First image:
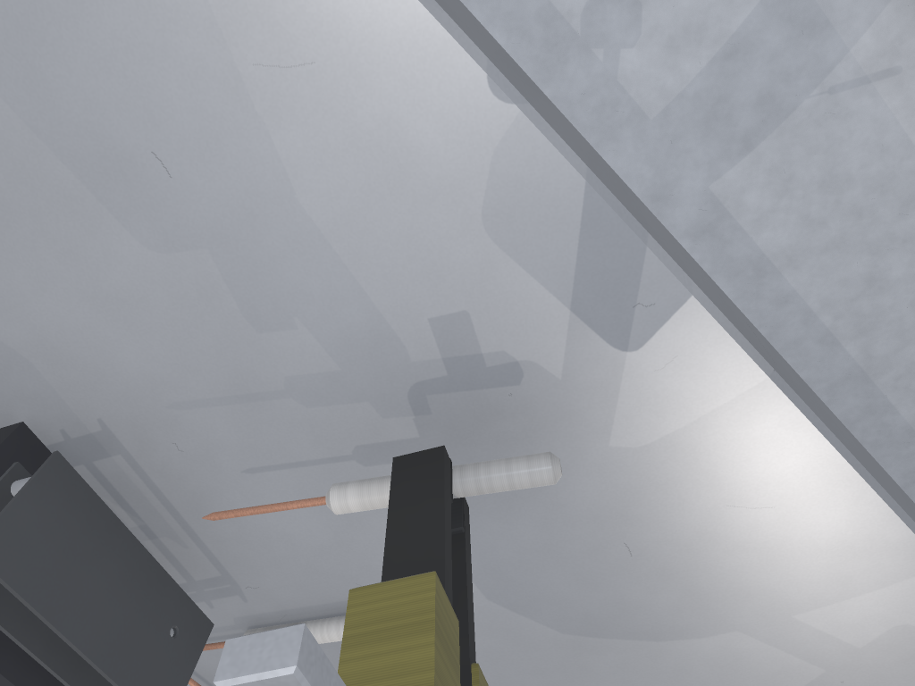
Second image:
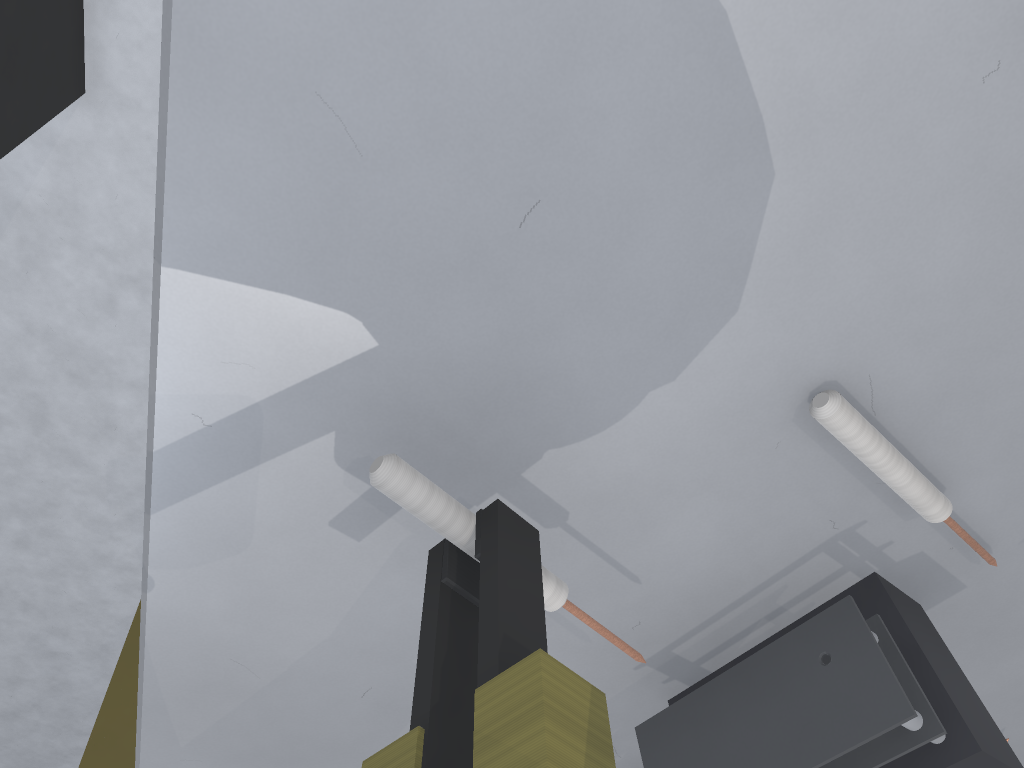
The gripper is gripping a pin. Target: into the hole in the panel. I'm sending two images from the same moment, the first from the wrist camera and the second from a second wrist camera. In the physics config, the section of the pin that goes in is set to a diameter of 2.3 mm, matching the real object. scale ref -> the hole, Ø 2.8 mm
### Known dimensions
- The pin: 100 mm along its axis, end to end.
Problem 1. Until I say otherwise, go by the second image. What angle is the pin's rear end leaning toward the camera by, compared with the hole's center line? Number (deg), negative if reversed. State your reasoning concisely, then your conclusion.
If it were straight, the pin would be seen about 45° from end-on
It's seen about 42° from end-on
Its rear end leans 45 - 42 = 3° toward the camera, so its tip points away from the camera
Final answer: 3

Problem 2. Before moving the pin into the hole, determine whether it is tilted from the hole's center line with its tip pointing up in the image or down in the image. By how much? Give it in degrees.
7° down

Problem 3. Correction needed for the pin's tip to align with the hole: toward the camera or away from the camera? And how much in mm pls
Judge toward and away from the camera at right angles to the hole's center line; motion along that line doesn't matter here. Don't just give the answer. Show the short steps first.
The second image: tip at (645, 662), hole at (825, 658)
The first image: tip at (202, 518), hole at (174, 632)
Let g be the gap along the axis, d the offset away from the second image's camera, and s the offset downward in the second image
s ≈ 23.5 mm
In the second image it looks 38.0 mm out along the axis: 0.56 g + 0.82 d - 0.08 s = 38.0
In the first image it looks 7.6 mm out along the axis: 0.75 g + 0.02 d - 0.66 s = 7.6
Solving: g = 30.1 mm, d = 28.1 mm
Final answer: 28.1 mm toward

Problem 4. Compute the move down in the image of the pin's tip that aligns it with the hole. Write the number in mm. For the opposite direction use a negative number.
-23.5
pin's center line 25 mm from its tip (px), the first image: (285, 506)
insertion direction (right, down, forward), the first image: [-0.93, 0.26, 0.27]
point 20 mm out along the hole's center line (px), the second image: (781, 633)
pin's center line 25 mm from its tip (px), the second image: (590, 622)
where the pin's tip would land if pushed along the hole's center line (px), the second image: (714, 696)
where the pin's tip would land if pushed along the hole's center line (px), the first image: (116, 537)

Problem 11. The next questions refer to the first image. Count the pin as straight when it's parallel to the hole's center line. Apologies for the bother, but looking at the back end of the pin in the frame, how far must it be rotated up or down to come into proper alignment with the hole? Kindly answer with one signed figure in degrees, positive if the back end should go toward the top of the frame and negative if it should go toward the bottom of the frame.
+3°

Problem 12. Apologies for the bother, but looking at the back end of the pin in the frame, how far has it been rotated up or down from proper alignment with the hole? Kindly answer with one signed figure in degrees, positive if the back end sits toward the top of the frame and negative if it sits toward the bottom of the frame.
-3°
